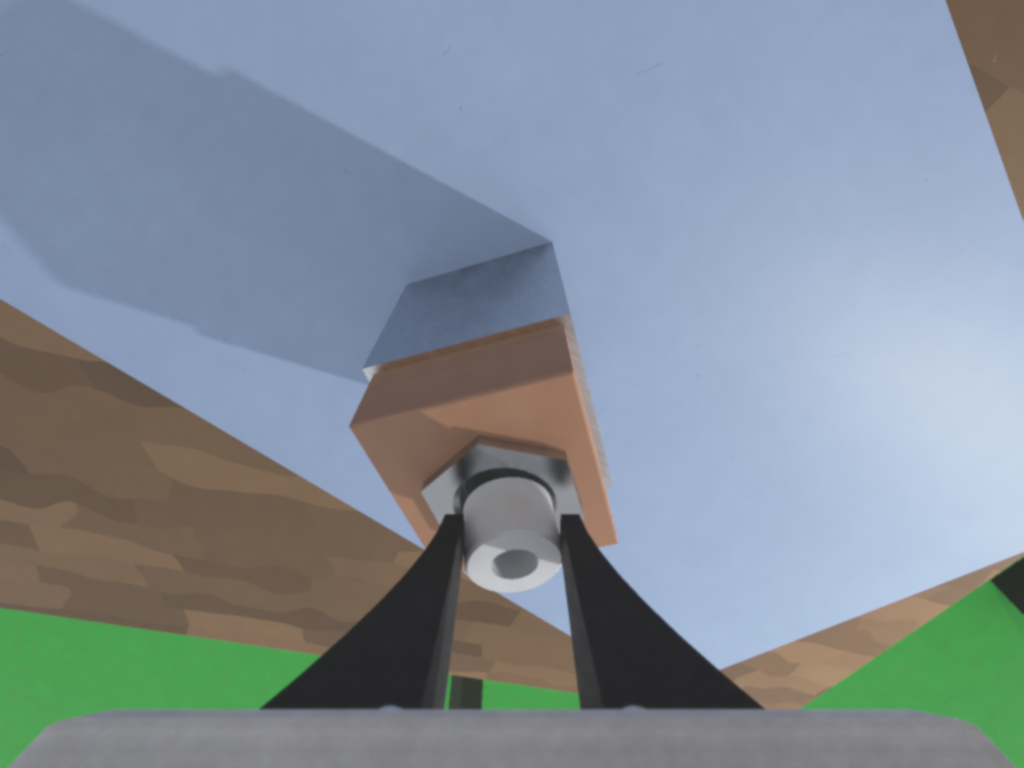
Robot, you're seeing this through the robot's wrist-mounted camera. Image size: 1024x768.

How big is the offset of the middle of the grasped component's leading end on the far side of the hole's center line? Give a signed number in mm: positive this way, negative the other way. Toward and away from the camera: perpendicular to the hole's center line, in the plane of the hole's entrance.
-0.1
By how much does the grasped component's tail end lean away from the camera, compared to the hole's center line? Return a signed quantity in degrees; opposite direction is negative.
0
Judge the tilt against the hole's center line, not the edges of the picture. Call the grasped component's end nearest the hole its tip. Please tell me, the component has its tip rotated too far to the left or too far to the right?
Too far to the left.
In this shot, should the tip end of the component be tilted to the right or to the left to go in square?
It should be tilted to the right.
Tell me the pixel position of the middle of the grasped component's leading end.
(508, 509)
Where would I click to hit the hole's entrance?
(504, 505)
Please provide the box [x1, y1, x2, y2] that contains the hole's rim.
[458, 472, 550, 535]
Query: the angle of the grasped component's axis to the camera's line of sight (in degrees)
49
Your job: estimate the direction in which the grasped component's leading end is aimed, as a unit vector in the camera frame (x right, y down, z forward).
[-0.10, -0.55, 0.83]
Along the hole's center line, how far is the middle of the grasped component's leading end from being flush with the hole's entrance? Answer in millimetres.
1.6 mm
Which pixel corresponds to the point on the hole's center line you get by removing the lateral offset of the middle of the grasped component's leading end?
(504, 509)
